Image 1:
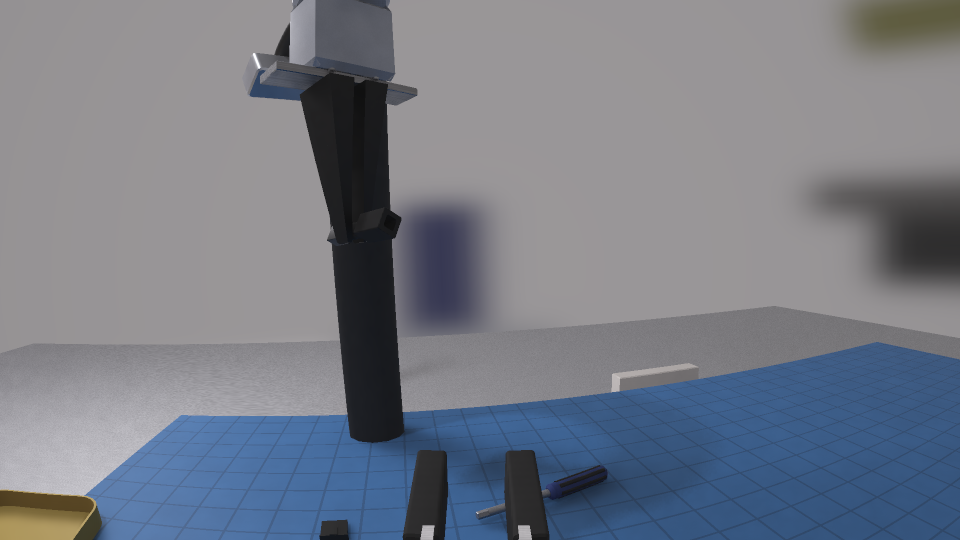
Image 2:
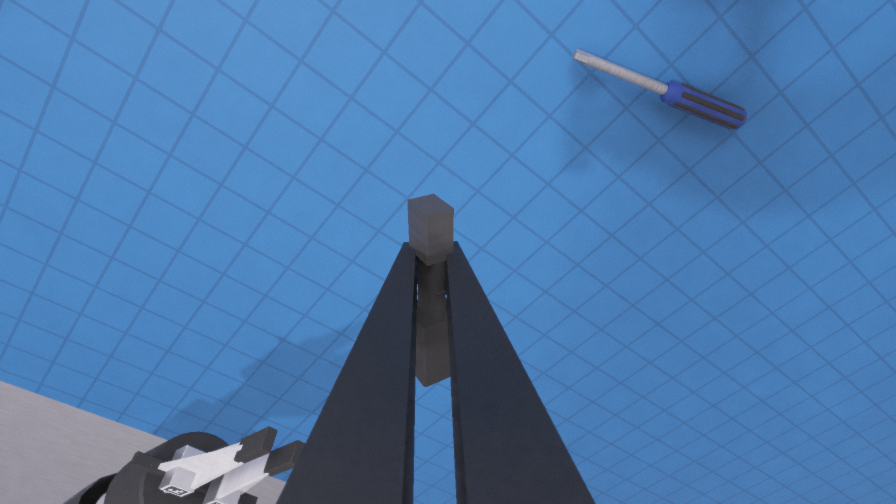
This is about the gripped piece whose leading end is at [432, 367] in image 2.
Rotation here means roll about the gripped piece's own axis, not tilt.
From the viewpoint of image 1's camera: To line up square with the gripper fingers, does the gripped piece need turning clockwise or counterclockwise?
Counterclockwise
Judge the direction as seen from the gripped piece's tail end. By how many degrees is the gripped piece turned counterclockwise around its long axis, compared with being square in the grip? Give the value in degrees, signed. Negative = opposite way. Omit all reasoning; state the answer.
+29
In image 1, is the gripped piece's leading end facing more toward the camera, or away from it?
Toward
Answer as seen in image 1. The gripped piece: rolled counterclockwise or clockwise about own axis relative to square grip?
Clockwise
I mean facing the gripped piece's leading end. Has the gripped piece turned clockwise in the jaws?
Yes
